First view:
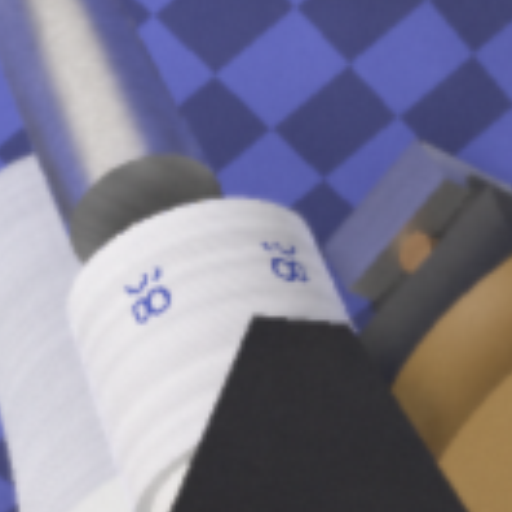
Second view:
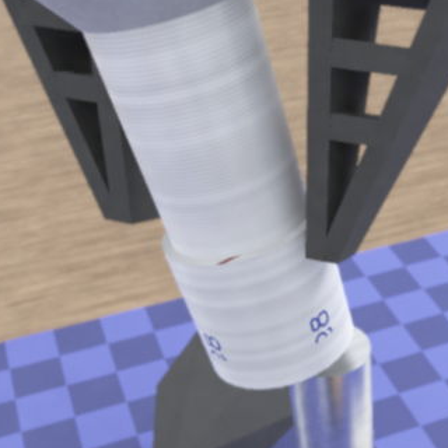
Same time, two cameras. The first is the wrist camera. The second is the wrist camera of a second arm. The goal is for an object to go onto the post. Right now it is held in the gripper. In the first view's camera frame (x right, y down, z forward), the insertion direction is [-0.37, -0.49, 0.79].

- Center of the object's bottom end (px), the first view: x=190, y=280
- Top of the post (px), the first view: x=147, y=218
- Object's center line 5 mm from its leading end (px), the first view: x=210, y=331
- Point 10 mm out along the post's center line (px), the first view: x=189, y=305
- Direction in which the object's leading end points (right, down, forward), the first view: [-0.34, -0.65, 0.68]
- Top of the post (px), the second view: x=327, y=348
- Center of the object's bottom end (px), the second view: x=283, y=344
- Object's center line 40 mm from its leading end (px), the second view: x=175, y=31
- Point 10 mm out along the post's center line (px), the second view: x=322, y=289
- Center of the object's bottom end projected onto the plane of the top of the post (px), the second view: x=284, y=355
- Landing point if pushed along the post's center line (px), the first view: x=182, y=263
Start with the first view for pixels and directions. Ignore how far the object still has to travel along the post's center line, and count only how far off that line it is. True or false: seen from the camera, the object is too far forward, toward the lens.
False
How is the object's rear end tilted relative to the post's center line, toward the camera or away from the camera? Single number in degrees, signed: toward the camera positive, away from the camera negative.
-10
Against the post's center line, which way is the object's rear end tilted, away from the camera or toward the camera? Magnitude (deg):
Away, 10°
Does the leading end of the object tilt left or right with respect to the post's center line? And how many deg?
Right, 4°
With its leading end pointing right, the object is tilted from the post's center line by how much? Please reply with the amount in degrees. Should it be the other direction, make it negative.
4
